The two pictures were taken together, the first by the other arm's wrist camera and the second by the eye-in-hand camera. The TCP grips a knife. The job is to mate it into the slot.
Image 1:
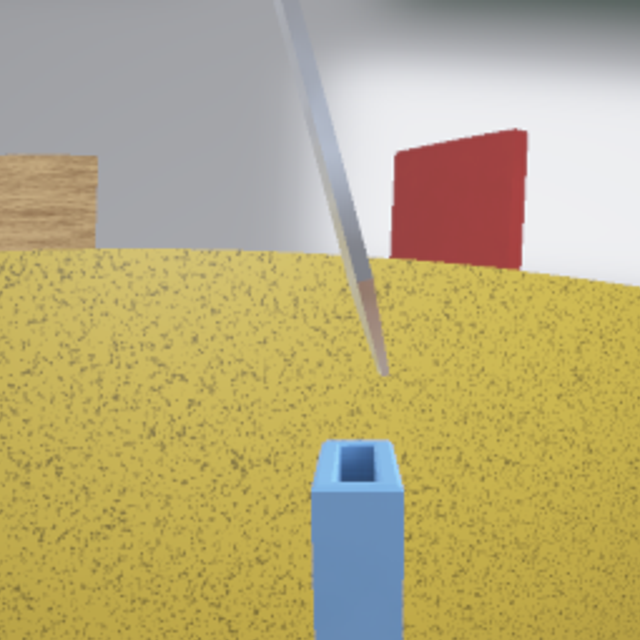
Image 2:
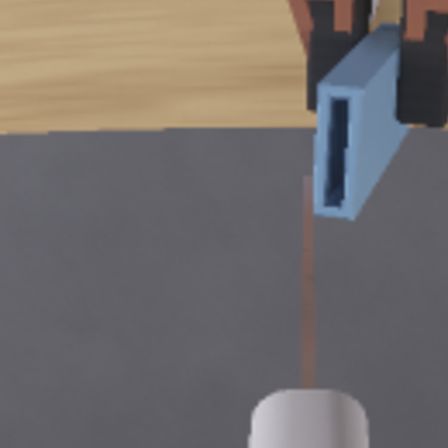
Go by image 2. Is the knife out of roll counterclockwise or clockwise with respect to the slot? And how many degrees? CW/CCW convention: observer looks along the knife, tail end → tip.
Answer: counterclockwise, 2 degrees
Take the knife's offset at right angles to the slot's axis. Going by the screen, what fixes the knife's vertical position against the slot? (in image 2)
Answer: Bring it higher
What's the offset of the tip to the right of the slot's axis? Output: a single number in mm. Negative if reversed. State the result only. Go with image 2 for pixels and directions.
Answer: -3
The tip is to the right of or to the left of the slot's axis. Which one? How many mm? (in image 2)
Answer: left, 3 mm
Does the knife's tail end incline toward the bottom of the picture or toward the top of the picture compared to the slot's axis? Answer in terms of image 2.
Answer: down
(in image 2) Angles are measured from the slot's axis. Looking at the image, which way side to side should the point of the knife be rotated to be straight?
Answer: Right
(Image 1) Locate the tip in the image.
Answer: x=383, y=374
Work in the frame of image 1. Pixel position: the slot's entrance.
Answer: x=357, y=459
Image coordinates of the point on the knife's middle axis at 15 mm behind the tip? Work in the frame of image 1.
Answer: x=340, y=206
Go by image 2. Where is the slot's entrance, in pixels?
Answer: x=336, y=153
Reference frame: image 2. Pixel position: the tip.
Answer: x=307, y=206
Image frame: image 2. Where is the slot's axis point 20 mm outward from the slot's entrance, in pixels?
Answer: x=301, y=199
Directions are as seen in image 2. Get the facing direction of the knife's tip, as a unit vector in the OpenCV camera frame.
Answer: [-0.06, -0.55, 0.84]
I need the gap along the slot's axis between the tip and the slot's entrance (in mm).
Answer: 6 mm
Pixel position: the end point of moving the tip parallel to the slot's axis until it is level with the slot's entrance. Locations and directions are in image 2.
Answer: x=318, y=192
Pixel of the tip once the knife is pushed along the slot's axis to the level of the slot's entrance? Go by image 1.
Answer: x=383, y=446
